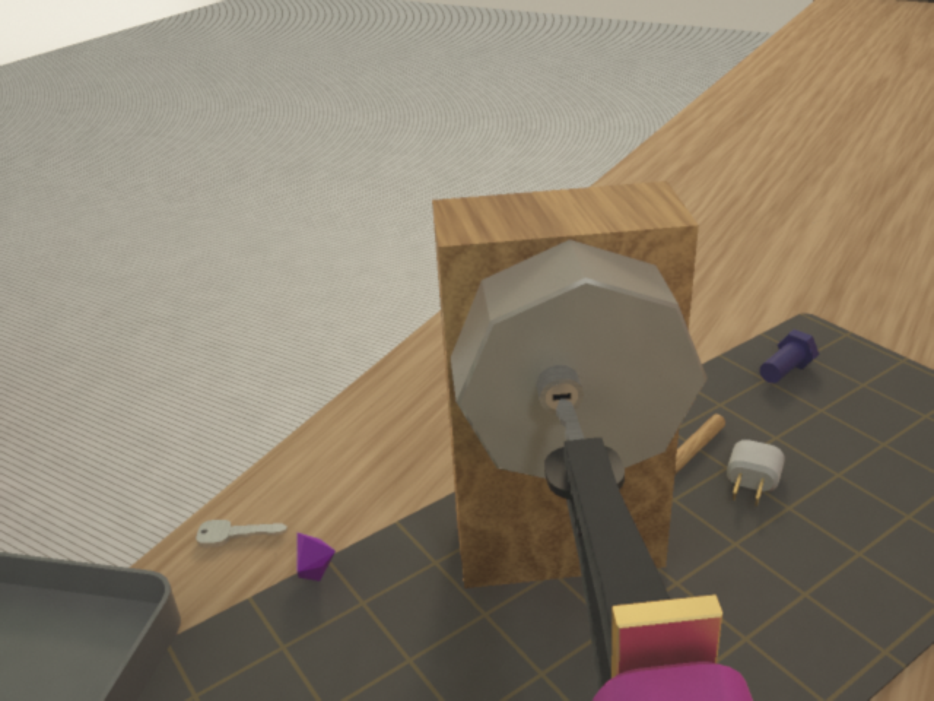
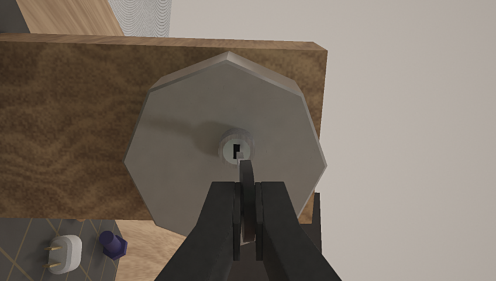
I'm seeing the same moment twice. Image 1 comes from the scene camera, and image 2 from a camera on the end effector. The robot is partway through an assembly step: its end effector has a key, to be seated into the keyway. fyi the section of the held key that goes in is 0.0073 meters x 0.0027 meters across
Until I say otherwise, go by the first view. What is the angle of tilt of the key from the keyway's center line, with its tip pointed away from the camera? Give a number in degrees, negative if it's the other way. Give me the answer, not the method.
4
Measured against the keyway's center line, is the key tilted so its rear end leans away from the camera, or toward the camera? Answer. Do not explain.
toward
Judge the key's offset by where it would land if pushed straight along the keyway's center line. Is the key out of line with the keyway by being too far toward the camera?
Yes
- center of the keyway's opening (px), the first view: (561, 396)
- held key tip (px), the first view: (561, 402)
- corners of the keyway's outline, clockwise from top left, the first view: (552, 394), (571, 392), (571, 399), (552, 400)
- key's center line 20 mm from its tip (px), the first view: (570, 430)
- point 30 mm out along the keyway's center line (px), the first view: (575, 443)
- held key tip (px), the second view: (239, 153)
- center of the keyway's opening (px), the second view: (236, 151)
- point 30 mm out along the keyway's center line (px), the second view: (235, 177)
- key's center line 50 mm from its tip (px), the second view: (247, 206)
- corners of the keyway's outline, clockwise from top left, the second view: (233, 144), (240, 144), (239, 159), (233, 159)
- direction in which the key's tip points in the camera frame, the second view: [-0.08, -0.33, 0.94]
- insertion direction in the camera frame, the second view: [-0.01, -0.33, 0.94]
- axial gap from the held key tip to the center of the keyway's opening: 5.6 mm
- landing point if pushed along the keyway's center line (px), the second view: (239, 149)
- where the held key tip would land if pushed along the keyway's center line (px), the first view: (559, 394)
